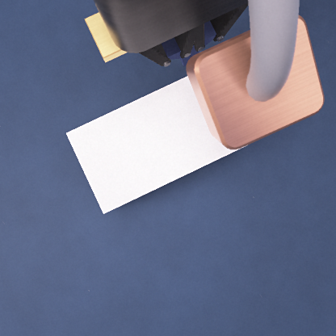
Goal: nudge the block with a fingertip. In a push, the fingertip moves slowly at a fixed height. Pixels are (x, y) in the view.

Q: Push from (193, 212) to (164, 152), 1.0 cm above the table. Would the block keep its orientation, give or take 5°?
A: Yes
